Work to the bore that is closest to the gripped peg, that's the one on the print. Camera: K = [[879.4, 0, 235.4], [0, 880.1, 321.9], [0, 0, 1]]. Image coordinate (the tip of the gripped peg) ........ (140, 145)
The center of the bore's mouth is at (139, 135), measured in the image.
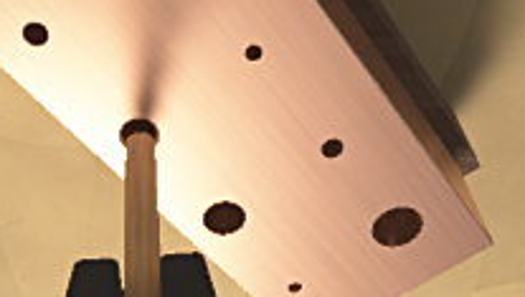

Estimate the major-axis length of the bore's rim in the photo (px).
35 px

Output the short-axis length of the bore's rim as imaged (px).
29 px

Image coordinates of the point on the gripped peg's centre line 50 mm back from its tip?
(142, 286)

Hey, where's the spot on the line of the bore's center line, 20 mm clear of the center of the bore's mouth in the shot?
(142, 191)

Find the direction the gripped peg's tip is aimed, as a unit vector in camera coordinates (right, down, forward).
[-0.09, -0.65, 0.76]

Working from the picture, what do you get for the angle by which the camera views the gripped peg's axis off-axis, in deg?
29°

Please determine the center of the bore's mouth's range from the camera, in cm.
20.1 cm

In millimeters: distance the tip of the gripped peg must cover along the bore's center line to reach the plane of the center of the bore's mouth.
4.1 mm

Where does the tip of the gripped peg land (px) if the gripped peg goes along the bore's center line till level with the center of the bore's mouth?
(140, 135)

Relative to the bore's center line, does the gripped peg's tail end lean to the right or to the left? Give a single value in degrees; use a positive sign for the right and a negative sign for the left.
-1

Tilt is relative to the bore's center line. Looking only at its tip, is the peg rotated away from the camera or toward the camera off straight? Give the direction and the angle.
Away from the camera, 6°

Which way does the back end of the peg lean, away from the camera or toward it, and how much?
Toward the camera, 6 degrees.

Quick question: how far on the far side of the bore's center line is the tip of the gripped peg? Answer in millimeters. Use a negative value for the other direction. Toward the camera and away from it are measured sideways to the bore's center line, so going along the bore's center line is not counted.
-0.1
